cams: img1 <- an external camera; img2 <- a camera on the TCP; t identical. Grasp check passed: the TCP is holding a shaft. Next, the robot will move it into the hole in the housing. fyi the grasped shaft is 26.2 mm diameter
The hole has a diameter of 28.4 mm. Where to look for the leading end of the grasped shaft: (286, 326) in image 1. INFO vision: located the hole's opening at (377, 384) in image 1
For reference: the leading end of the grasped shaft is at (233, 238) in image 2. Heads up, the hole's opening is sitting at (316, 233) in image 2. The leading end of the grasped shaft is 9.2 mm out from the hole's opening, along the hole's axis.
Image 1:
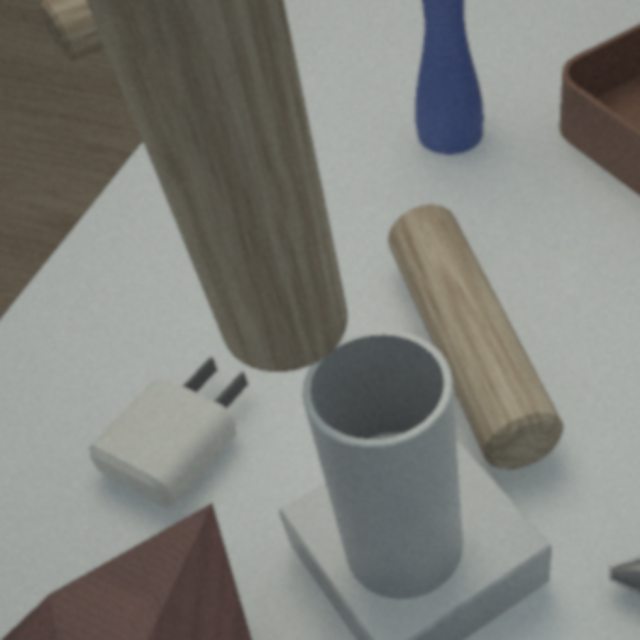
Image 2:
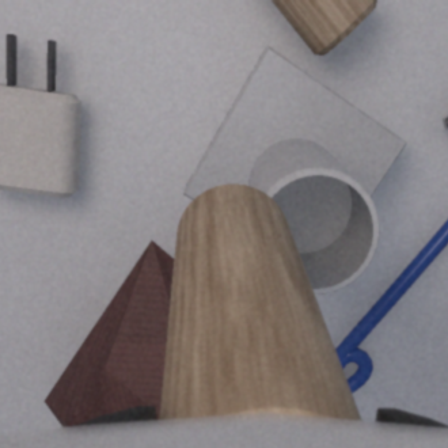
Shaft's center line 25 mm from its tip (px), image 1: (262, 245)
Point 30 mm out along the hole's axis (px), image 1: (360, 284)
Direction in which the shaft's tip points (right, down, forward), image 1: [-0.01, 0.52, 0.86]
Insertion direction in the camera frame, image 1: [0.00, 0.59, 0.81]
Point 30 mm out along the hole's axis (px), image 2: (331, 265)
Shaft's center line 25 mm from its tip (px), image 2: (238, 275)
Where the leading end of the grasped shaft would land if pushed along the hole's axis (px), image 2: (233, 229)
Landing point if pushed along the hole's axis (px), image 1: (294, 354)

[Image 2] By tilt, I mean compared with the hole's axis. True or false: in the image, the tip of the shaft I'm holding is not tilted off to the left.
False

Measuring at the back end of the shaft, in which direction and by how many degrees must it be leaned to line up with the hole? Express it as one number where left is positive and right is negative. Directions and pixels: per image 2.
+2°

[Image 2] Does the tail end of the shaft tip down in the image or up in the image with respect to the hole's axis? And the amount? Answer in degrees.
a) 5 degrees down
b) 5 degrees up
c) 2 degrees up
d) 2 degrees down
a

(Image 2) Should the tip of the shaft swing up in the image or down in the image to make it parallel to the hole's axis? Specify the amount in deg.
5 degrees down

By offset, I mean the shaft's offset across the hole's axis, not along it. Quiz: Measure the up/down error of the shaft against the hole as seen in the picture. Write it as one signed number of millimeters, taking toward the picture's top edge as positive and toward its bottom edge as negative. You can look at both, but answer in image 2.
+1.3 mm

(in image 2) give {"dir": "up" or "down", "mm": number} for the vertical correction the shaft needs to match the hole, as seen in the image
{"dir": "down", "mm": 1.3}

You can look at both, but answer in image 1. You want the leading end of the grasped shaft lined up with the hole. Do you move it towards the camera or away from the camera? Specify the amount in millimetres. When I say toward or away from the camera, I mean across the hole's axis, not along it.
13.1 mm towards

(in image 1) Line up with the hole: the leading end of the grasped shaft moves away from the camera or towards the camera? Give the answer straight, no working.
Towards
